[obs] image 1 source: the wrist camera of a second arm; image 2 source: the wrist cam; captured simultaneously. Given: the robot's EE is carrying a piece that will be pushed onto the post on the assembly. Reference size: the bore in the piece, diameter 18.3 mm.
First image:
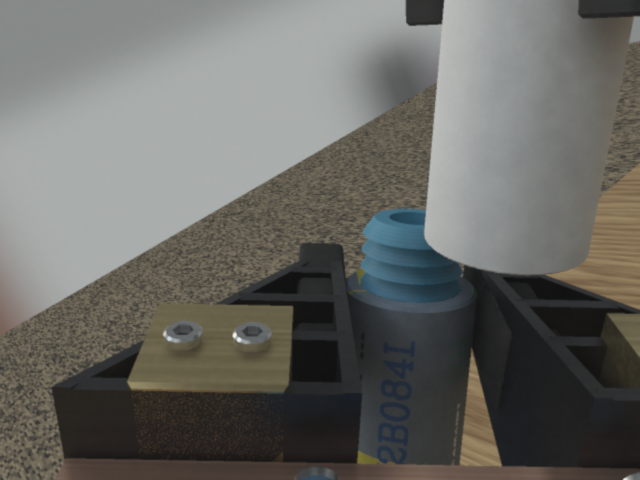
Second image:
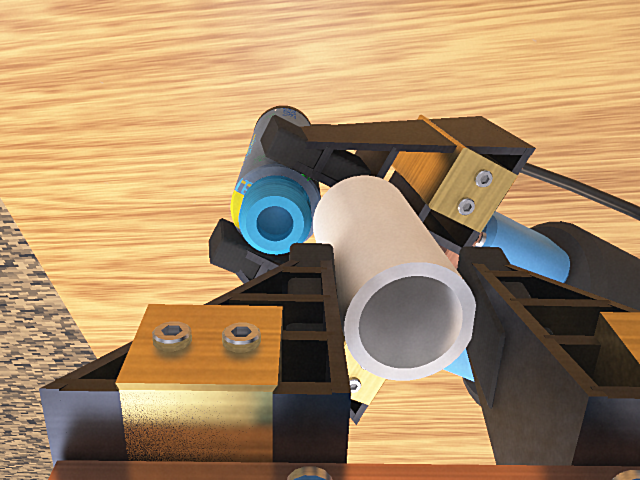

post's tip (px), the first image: (414,218)
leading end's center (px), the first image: (504,241)
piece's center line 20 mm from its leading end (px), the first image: (522,106)
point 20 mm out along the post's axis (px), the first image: (423,101)
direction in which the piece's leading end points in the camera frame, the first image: [-0.02, 0.92, 0.38]
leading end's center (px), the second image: (361,221)
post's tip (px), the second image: (274,223)
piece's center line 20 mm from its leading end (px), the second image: (378,256)
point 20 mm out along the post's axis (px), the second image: (272,253)
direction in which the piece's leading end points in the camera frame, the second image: [-0.12, -0.39, 0.91]
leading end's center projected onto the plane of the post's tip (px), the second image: (360,220)
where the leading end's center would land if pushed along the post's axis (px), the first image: (503,250)

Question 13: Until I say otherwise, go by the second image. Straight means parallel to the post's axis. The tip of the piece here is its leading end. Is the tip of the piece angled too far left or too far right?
Too far left

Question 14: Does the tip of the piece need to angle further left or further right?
Further right

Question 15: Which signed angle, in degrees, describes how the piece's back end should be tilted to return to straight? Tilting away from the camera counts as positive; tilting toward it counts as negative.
-4°

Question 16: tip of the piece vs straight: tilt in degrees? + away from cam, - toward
-4°
